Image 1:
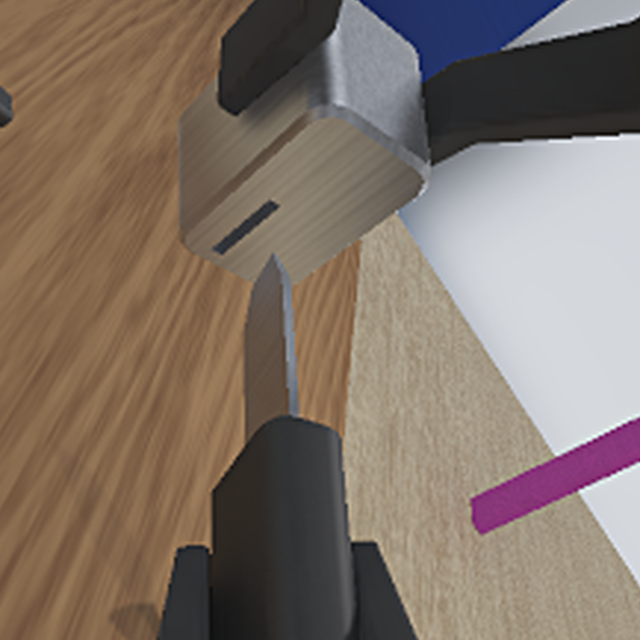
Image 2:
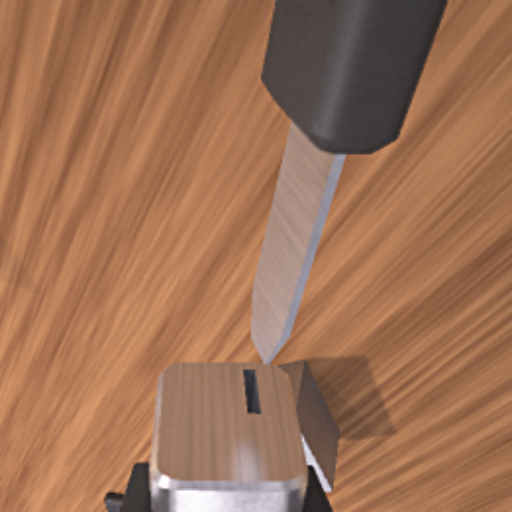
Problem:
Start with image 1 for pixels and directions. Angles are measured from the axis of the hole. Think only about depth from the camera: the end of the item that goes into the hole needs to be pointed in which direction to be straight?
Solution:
Toward the camera

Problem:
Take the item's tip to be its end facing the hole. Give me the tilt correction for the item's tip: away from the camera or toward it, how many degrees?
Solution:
Toward the camera, 10°

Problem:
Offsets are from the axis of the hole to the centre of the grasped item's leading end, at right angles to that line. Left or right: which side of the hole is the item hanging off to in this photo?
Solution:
right

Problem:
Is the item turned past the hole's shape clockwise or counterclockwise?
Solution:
counterclockwise

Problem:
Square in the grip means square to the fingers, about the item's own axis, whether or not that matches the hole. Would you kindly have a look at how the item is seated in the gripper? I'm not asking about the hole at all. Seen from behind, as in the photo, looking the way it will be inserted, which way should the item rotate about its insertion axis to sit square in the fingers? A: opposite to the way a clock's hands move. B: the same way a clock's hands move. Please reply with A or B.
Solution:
A

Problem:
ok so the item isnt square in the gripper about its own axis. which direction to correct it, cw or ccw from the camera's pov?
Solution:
ccw

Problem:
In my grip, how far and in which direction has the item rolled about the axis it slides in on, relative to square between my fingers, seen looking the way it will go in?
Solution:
25° clockwise

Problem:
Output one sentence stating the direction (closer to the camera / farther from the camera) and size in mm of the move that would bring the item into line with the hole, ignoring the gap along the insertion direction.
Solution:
Move it 3.3 mm farther from the camera.
